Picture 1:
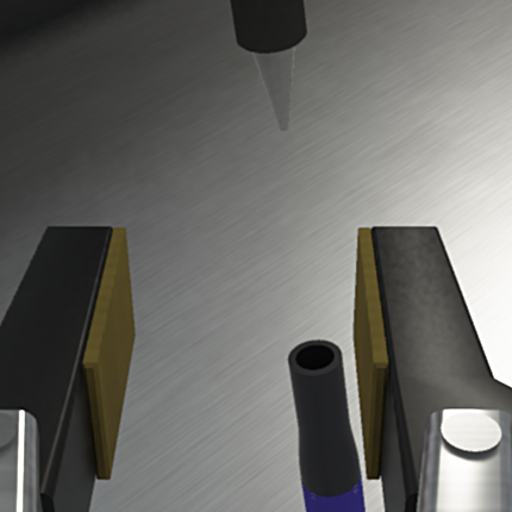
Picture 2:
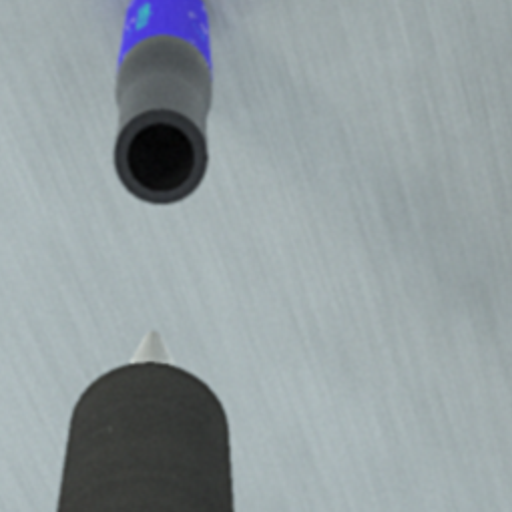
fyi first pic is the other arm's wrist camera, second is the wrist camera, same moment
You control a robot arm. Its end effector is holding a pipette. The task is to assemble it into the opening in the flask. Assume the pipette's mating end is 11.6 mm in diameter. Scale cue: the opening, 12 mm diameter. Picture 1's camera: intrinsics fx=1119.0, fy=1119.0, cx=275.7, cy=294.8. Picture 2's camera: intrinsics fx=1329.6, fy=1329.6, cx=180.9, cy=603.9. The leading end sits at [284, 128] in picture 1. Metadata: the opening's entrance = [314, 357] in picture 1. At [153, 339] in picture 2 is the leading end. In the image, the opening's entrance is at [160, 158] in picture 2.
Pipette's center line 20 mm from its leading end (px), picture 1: [274, 58]
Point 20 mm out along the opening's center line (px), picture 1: [307, 305]
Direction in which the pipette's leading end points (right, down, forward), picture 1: [0.12, 0.79, 0.60]
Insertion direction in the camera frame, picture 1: [0.12, 0.79, 0.60]
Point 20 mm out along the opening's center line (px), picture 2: [159, 194]
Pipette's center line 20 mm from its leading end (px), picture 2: [150, 411]
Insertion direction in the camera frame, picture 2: [0.00, -0.57, 0.82]
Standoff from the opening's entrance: 78.7 mm
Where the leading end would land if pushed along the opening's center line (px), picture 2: [161, 157]
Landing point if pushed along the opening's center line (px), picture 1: [315, 357]
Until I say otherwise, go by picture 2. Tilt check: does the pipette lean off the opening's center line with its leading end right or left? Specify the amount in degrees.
0.0°
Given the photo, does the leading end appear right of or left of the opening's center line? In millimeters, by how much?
Right, 0.1 mm
